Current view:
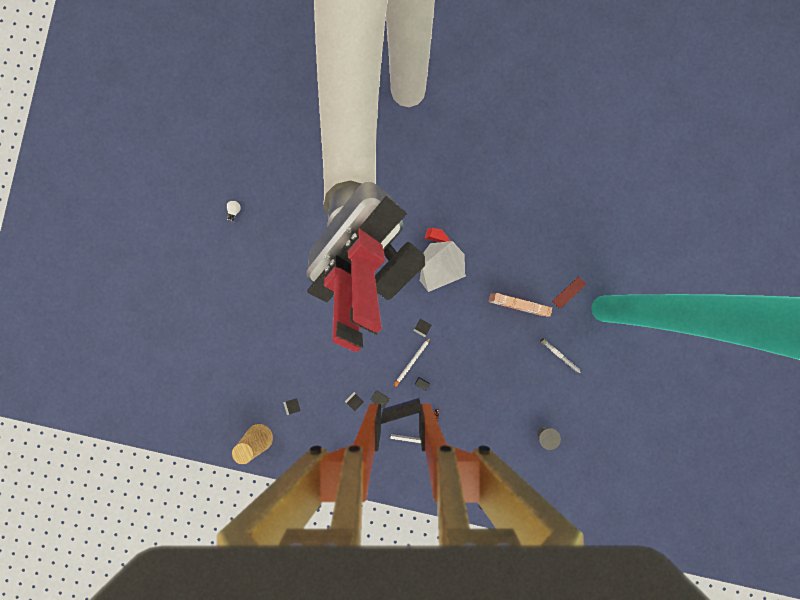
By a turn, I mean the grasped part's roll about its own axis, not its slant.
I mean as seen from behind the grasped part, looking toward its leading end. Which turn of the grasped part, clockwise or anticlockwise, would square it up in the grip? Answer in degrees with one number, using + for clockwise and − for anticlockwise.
17
